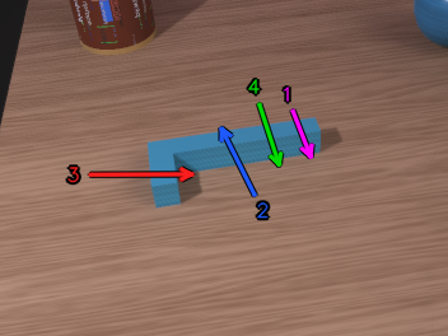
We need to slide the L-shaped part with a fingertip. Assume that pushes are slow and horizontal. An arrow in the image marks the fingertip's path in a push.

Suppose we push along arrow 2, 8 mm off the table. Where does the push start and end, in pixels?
From (254, 194) to (221, 128)

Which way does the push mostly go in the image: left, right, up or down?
up

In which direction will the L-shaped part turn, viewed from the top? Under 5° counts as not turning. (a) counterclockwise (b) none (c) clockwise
a
